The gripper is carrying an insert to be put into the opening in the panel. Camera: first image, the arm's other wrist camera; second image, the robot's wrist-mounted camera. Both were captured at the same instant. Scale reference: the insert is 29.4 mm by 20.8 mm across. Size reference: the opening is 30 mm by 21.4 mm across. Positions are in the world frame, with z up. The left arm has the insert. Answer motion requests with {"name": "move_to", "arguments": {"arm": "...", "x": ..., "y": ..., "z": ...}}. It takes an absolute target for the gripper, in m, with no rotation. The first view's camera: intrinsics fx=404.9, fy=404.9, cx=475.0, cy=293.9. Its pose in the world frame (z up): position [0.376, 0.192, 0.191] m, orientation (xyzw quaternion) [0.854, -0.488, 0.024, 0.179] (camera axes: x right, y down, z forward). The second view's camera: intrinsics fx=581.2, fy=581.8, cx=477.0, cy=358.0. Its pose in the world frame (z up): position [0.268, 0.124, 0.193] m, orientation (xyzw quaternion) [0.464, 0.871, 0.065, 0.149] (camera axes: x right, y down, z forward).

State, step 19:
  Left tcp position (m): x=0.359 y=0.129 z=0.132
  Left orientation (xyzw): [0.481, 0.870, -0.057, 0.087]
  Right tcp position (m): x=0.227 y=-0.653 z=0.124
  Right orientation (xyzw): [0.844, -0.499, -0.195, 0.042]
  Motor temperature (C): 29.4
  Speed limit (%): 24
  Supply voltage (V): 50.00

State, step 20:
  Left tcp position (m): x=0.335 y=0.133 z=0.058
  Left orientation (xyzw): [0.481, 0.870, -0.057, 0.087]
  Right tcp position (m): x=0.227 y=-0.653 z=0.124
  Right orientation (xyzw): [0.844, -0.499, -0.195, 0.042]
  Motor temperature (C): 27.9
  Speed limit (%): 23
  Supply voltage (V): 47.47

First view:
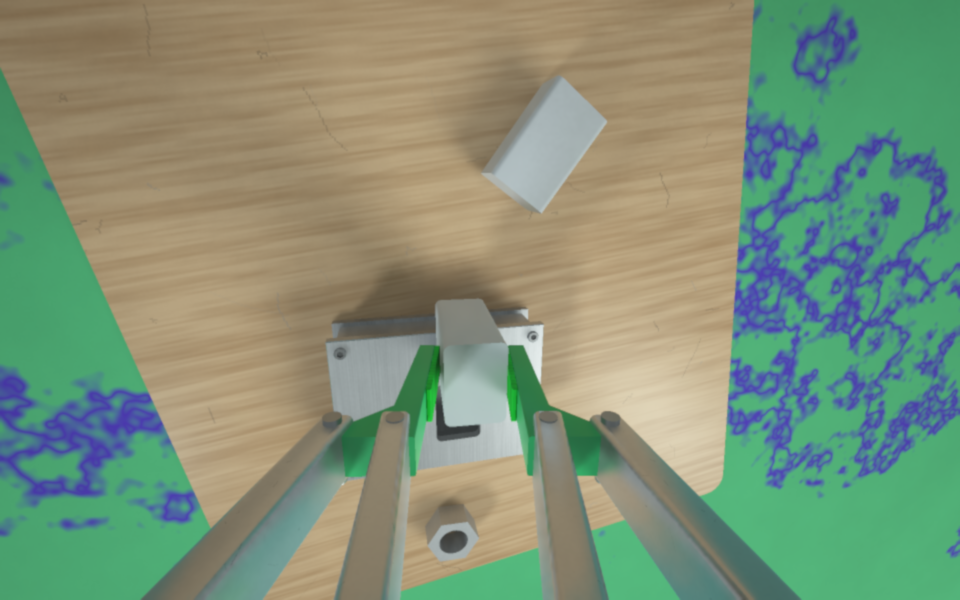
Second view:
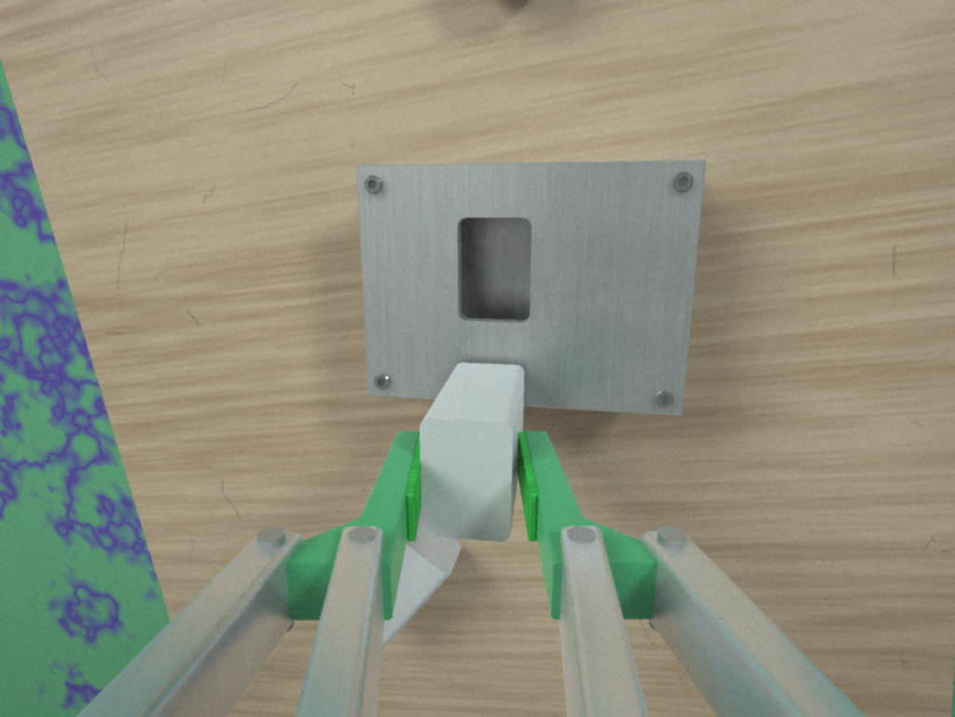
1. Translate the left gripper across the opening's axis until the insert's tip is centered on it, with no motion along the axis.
{"name": "move_to", "arguments": {"arm": "left", "x": 0.299, "y": 0.111, "z": 0.058}}
